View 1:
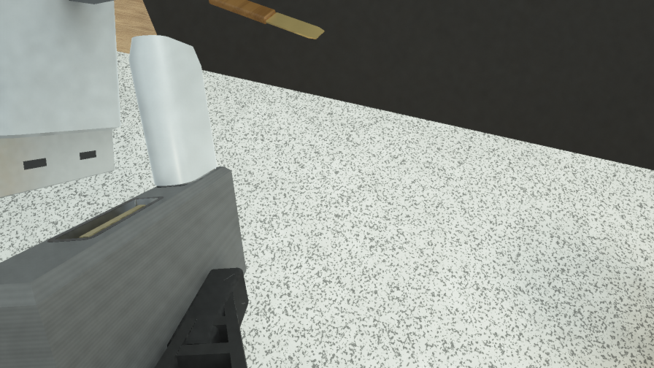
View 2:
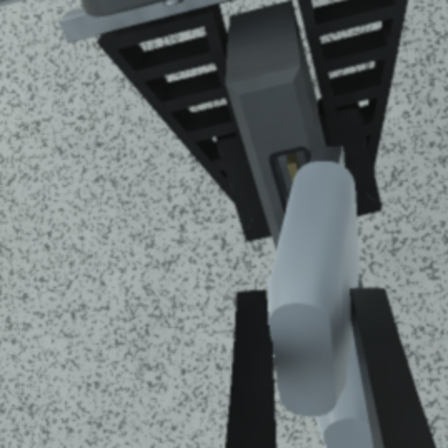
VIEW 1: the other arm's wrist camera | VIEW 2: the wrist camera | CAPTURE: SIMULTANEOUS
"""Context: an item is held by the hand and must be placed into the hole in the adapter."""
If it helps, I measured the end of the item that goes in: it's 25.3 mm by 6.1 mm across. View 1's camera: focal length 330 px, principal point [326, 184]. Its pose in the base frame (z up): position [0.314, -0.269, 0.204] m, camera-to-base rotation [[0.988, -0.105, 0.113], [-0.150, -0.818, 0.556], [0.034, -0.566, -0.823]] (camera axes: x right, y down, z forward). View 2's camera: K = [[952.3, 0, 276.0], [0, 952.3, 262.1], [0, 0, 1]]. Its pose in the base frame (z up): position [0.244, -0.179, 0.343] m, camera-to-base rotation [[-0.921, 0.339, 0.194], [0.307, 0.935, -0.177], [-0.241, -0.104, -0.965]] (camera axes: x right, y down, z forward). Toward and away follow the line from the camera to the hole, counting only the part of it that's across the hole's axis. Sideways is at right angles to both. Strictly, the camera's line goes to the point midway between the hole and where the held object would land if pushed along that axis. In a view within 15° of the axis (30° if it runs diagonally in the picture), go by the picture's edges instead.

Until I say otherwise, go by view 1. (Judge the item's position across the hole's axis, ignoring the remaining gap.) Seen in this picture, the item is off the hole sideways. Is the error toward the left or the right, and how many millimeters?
Toward the left, 9 mm

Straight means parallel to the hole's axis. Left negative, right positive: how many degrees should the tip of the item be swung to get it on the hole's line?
8°

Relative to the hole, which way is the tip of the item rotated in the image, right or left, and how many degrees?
Left, 8 degrees

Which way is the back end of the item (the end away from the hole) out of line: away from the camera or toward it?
Toward it

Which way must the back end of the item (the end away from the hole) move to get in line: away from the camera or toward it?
Away from the camera

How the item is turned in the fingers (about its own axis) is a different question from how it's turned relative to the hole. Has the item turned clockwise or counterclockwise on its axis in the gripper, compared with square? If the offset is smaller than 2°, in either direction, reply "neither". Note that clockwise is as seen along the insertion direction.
Counterclockwise

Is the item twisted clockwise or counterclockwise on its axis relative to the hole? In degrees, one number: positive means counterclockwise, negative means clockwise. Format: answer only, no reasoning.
-8
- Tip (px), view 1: [52, 180]
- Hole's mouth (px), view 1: [115, 215]
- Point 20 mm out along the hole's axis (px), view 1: [93, 124]
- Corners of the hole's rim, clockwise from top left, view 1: [53, 240], [134, 199], [160, 197], [88, 237]
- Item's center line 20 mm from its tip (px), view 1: [41, 76]
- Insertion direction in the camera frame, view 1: [0.07, 0.97, 0.24]
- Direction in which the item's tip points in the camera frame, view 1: [-0.10, 0.97, 0.24]
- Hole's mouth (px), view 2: [302, 204]
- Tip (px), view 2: [332, 199]
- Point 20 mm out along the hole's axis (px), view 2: [306, 253]
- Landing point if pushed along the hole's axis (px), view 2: [329, 177]
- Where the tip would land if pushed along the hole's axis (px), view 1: [65, 225]
